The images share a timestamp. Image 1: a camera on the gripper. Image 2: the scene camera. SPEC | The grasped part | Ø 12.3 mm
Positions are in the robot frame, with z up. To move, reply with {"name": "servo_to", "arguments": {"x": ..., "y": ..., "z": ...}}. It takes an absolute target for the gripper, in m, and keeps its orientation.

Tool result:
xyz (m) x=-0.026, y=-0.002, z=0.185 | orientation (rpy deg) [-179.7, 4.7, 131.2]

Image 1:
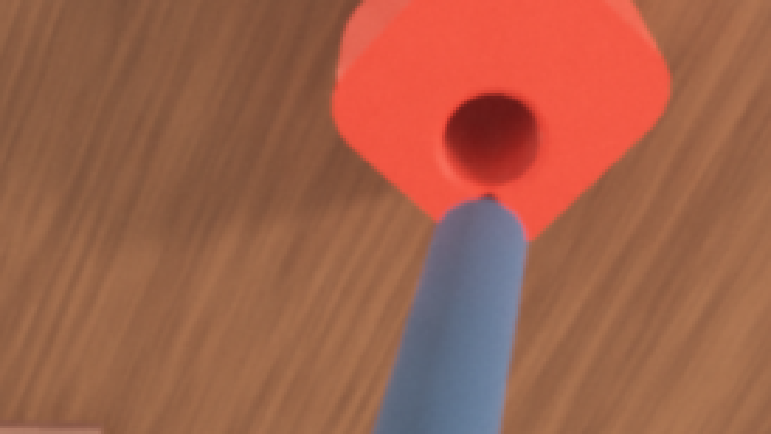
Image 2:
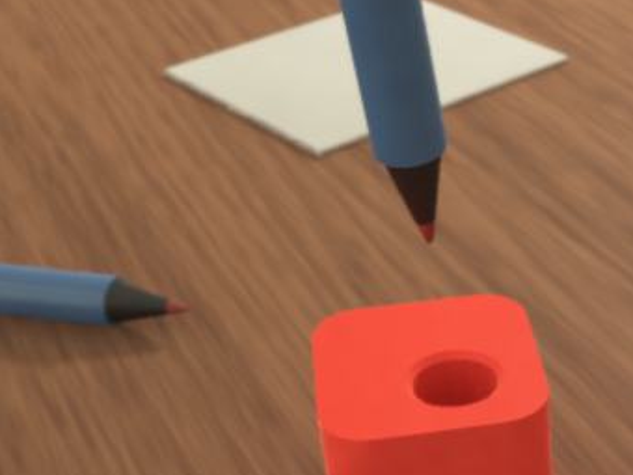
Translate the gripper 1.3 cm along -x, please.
{"name": "servo_to", "arguments": {"x": -0.039, "y": -0.002, "z": 0.185}}
